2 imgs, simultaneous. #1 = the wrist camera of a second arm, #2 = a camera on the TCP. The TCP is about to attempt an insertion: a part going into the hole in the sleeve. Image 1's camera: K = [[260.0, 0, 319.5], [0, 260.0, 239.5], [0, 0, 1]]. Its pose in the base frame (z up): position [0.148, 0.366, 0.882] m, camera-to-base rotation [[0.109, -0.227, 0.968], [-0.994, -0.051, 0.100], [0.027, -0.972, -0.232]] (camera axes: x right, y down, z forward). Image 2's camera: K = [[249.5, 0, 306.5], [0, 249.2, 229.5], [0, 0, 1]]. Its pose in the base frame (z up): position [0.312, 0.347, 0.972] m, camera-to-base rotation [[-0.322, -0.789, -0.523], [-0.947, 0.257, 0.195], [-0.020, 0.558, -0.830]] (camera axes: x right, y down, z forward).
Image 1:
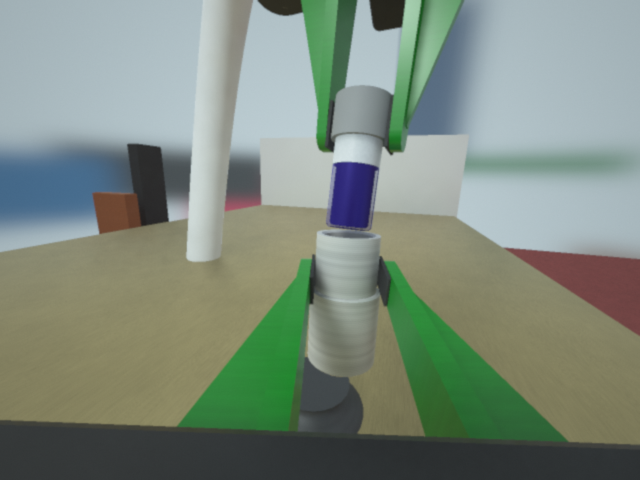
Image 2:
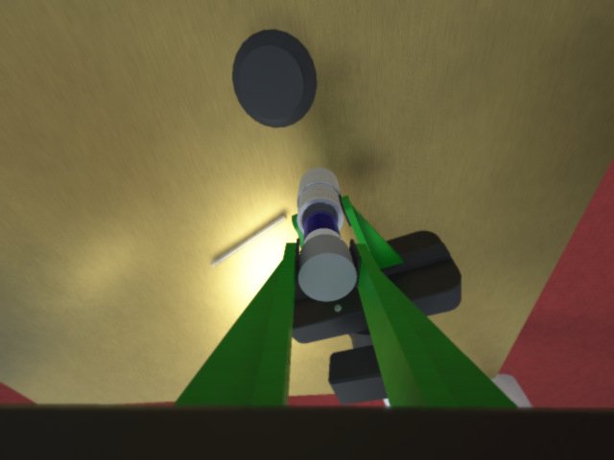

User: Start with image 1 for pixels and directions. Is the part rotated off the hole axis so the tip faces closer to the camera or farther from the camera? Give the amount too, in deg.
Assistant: closer, 4 degrees
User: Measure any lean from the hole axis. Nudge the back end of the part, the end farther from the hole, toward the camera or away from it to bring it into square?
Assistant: Toward the camera
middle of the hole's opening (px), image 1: (348, 234)
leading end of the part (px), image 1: (348, 228)
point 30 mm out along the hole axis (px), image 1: (354, 152)
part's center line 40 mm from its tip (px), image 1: (362, 117)
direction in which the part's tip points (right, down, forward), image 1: [-0.12, 0.99, 0.10]
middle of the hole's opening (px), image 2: (320, 220)
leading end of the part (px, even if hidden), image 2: (320, 225)
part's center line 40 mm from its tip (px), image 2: (326, 268)
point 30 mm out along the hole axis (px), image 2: (321, 253)
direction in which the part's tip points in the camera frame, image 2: [0.00, -0.42, 0.91]
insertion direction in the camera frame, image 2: [0.03, -0.50, 0.87]
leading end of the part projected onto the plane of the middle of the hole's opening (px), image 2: (320, 223)
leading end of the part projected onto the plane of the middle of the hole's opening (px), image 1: (347, 234)
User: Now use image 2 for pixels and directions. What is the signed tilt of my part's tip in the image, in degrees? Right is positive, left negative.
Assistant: -2°
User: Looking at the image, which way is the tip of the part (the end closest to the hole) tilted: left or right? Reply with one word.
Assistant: left
